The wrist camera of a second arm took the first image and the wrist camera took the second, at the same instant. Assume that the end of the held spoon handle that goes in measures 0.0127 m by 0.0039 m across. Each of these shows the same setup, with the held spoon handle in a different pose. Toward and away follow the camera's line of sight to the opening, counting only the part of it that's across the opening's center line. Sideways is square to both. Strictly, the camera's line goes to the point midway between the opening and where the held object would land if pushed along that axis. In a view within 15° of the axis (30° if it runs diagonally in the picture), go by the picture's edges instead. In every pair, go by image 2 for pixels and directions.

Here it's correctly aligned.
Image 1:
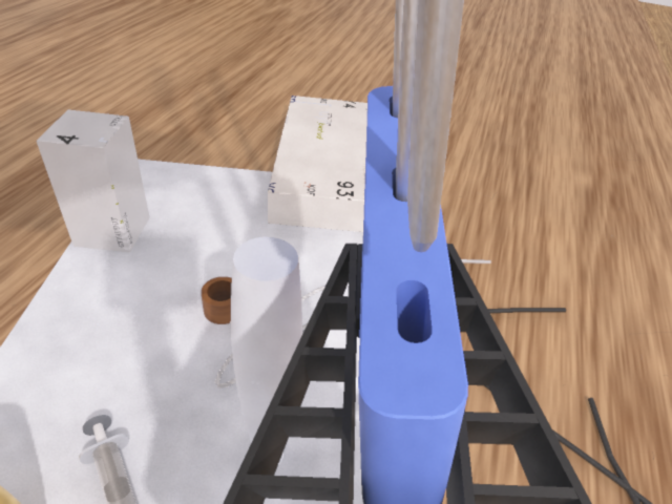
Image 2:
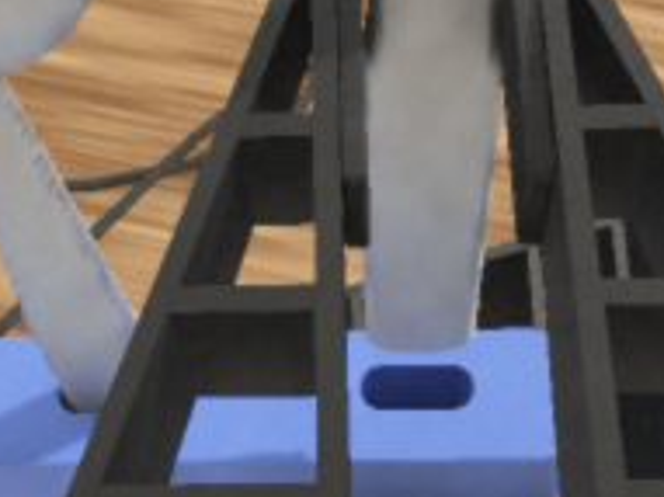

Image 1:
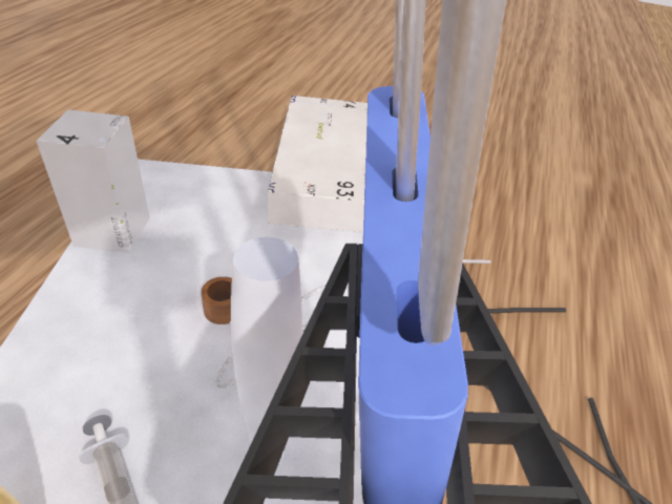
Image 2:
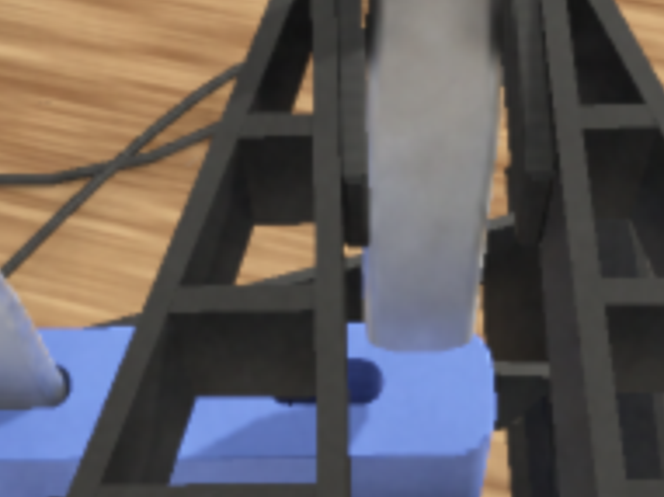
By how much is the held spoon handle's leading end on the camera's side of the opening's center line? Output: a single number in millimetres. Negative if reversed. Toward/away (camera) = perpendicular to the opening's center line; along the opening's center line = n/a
-1

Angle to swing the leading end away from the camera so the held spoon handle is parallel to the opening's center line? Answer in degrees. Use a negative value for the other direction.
0

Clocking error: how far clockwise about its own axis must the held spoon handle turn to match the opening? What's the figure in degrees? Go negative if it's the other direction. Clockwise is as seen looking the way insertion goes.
0
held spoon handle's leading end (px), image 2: [419, 342]
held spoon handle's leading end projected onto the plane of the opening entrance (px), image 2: [417, 369]

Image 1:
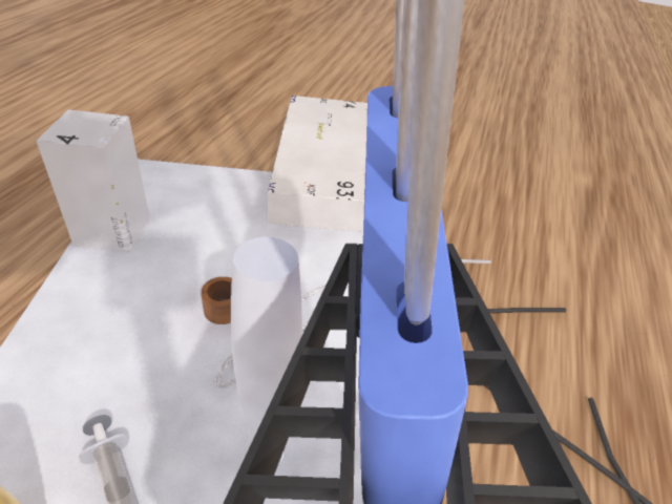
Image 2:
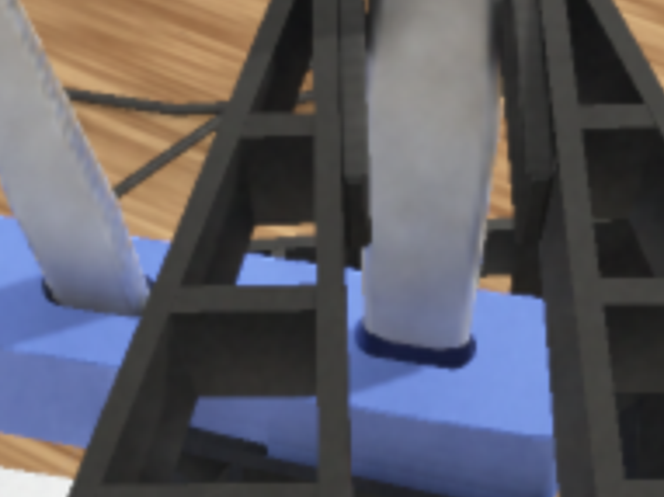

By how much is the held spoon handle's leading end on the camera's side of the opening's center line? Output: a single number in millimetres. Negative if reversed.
0

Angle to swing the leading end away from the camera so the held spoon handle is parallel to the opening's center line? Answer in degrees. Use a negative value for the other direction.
0

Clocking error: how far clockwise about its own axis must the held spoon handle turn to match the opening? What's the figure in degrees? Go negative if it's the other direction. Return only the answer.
0
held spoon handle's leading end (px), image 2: [416, 336]
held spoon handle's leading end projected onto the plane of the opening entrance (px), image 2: [415, 337]

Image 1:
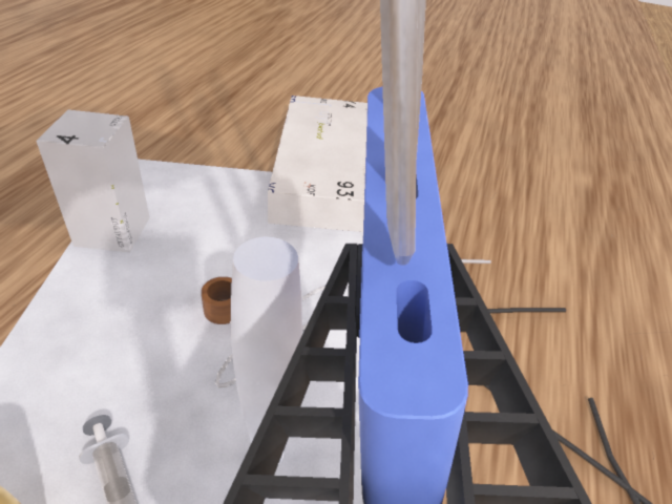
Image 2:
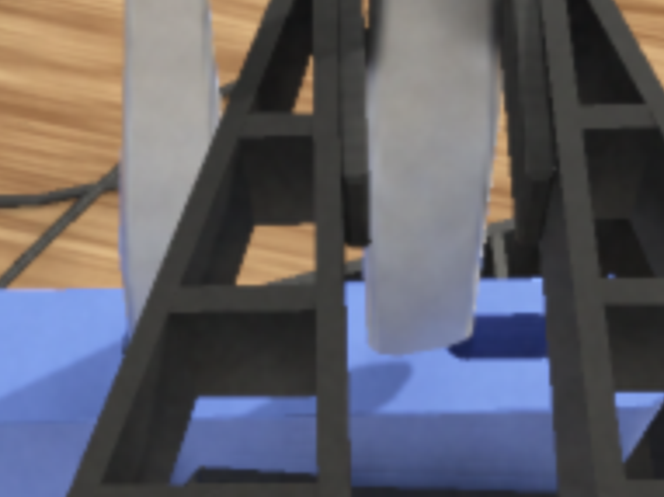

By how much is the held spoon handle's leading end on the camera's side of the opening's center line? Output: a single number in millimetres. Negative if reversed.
6

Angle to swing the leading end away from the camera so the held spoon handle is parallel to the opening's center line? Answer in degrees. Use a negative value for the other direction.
-4

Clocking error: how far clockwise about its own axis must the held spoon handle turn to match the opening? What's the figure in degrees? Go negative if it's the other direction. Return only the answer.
7
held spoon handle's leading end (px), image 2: [419, 342]
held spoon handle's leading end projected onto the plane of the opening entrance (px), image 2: [415, 354]

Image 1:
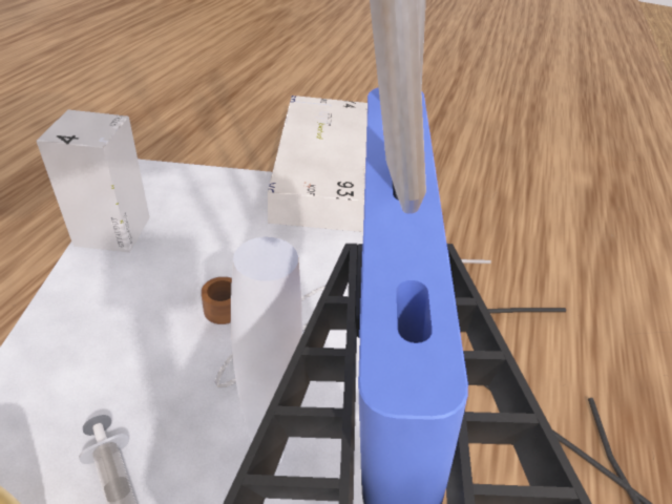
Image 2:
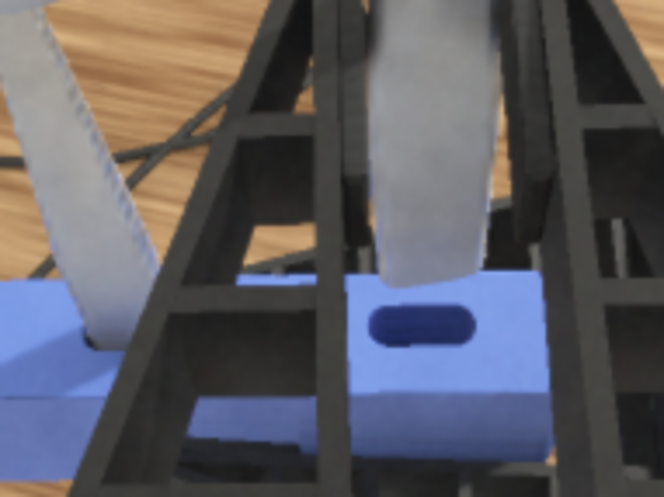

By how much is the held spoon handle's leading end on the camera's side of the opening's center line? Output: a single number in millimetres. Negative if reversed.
2

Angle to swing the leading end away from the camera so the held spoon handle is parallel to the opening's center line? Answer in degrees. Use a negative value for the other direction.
-6

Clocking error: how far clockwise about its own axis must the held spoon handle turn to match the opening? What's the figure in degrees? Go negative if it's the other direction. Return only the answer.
8
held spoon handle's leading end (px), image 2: [430, 274]
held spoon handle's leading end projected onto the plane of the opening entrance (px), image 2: [427, 342]
